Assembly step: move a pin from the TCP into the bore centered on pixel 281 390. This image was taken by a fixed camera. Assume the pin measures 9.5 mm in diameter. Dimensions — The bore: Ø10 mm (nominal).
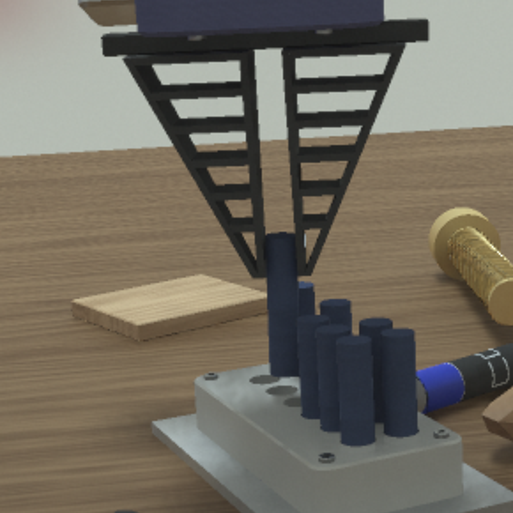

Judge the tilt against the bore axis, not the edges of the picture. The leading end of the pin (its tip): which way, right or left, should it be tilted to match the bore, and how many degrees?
Right, 2°
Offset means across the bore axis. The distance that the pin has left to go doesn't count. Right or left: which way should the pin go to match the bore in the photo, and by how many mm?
Left, 1.4 mm
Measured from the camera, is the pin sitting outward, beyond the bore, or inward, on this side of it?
Inward
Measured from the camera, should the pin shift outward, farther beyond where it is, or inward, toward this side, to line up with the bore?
Outward
